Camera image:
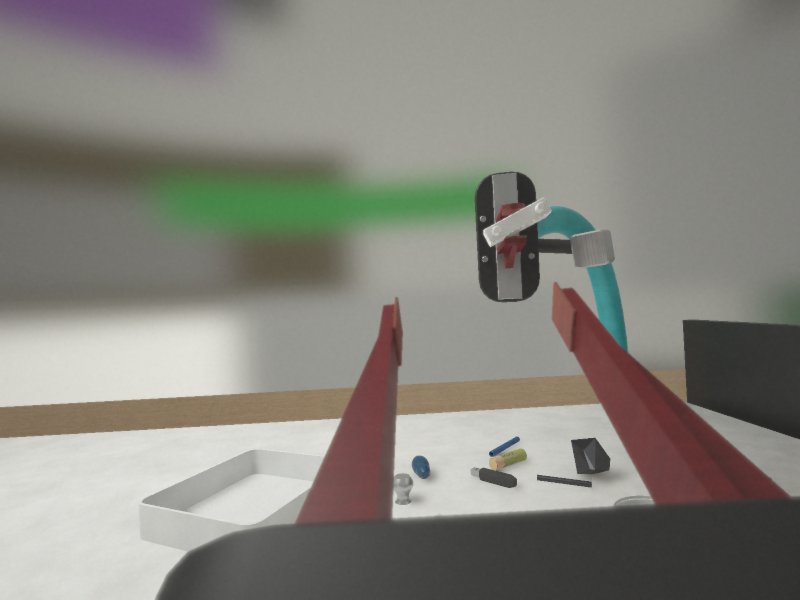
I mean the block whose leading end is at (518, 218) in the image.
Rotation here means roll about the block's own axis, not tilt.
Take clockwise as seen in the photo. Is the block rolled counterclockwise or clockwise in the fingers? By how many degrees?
25 degrees counterclockwise
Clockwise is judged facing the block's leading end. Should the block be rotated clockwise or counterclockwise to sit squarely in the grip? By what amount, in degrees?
25 degrees clockwise
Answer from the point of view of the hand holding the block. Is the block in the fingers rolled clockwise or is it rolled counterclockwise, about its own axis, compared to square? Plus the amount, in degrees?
25 degrees clockwise
